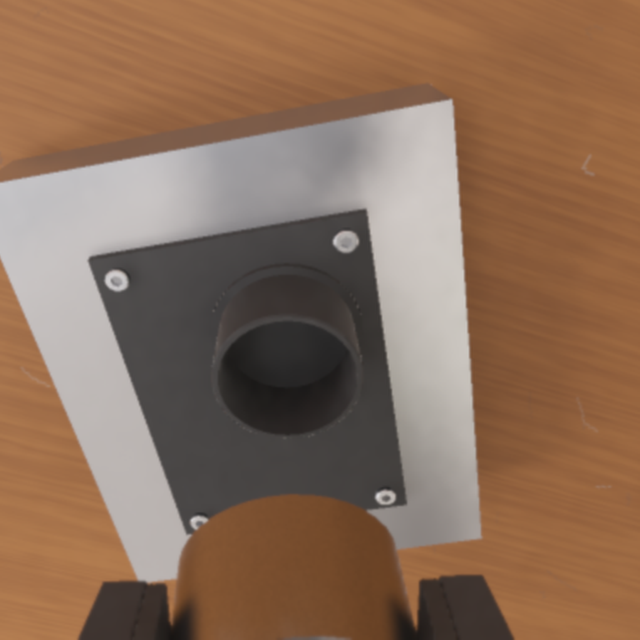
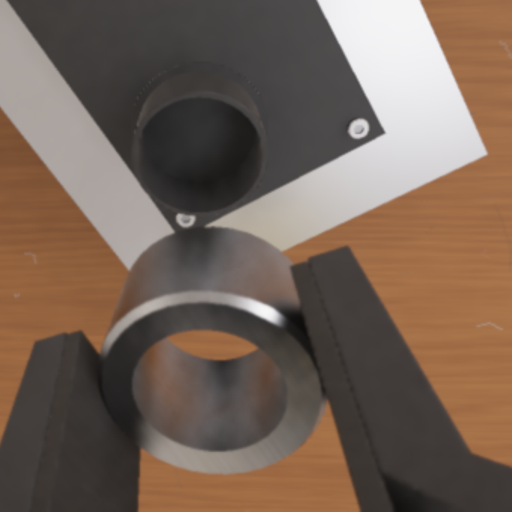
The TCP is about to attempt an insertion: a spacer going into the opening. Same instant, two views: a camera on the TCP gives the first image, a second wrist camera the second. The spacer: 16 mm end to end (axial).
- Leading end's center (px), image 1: (288, 567)
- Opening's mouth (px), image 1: (287, 380)
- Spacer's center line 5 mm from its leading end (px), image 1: (291, 607)
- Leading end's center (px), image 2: (214, 309)
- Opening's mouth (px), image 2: (199, 157)
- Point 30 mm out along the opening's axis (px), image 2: (199, 228)
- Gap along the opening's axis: 0.0450 m
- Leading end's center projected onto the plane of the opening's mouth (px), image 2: (208, 176)
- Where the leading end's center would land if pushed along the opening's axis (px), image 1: (286, 359)
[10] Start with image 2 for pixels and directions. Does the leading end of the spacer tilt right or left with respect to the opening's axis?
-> Right
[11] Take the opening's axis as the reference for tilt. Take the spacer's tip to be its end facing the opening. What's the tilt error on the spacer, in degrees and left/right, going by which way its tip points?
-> 4° right
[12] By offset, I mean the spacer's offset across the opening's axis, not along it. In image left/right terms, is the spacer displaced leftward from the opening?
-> No
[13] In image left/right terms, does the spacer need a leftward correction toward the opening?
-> Yes
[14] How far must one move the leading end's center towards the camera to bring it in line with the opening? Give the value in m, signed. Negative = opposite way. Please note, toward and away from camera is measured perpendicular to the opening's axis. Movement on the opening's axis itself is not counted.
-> 0.0049
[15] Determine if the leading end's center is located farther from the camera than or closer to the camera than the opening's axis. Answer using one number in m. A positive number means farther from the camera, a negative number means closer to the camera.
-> 0.0049
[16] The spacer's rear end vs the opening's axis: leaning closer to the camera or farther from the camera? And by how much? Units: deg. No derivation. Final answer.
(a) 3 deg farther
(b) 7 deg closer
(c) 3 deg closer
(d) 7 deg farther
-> c
